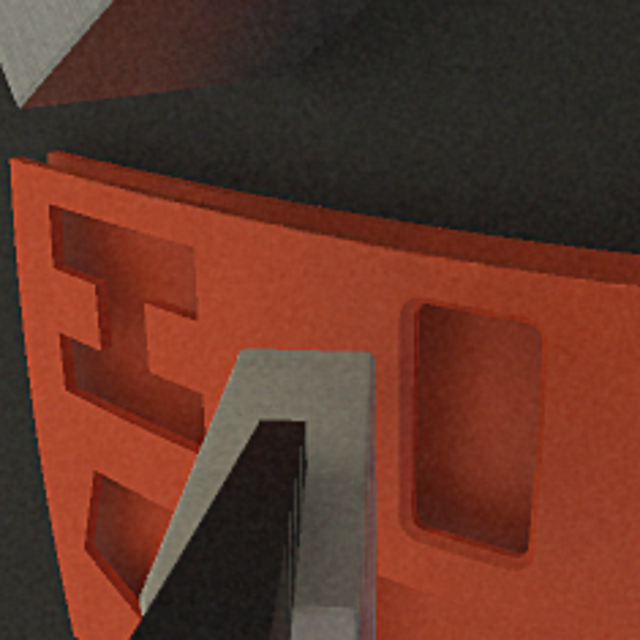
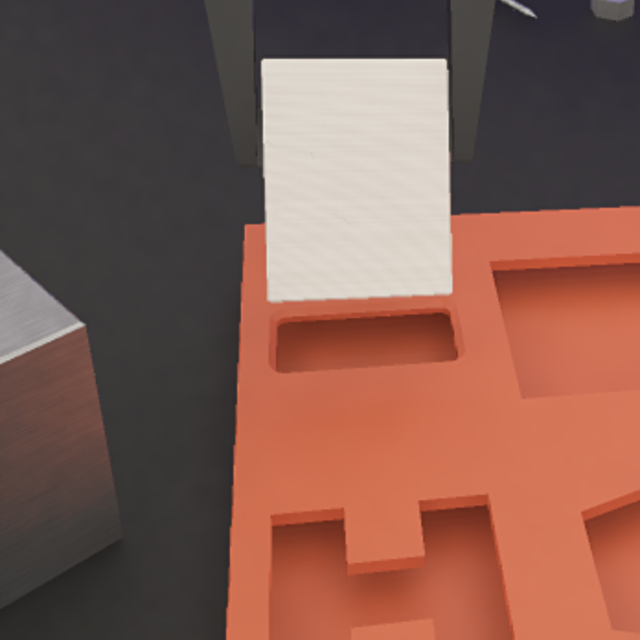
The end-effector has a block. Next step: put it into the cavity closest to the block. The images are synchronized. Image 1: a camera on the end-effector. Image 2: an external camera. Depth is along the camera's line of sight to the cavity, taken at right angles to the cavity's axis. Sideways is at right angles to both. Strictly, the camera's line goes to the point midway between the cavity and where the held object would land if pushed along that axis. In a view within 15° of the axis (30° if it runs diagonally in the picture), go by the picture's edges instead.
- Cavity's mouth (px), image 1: [467, 441]
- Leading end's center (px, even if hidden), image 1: [311, 471]
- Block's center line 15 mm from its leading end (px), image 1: [303, 520]
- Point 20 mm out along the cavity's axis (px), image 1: [414, 489]
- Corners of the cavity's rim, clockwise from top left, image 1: [408, 304], [539, 329], [523, 566], [406, 531]
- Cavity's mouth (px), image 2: [366, 334]
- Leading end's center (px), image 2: [360, 294]
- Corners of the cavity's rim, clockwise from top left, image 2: [276, 312], [449, 301], [459, 356], [275, 369]
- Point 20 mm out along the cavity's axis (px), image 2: [365, 280]
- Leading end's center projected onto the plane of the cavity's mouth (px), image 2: [361, 370]
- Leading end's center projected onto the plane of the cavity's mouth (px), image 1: [394, 412]
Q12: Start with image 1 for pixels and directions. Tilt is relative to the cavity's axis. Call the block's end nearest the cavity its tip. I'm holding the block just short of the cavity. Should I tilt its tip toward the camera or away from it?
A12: Toward the camera.
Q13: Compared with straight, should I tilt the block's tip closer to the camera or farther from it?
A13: Closer to the camera.
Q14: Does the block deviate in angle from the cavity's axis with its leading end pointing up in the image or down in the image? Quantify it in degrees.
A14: Up, 24 degrees
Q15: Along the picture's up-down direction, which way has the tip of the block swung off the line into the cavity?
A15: Upward
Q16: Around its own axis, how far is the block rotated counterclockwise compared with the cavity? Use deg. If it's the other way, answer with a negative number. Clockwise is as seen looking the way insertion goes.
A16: 0
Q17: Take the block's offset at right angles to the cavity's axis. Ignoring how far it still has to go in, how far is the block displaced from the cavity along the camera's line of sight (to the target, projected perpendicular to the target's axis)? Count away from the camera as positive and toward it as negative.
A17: +9.0 mm
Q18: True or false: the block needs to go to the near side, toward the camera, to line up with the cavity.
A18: True
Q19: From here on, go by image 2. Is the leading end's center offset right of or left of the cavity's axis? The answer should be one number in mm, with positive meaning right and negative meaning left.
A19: -1.6
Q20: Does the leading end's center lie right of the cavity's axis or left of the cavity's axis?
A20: Left
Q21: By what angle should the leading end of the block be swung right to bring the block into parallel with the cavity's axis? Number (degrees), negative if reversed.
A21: 0
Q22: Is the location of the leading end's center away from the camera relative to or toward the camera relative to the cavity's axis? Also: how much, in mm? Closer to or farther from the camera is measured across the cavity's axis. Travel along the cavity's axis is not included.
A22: Toward, 16.3 mm
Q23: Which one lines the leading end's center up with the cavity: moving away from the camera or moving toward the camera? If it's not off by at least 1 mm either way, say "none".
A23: Away
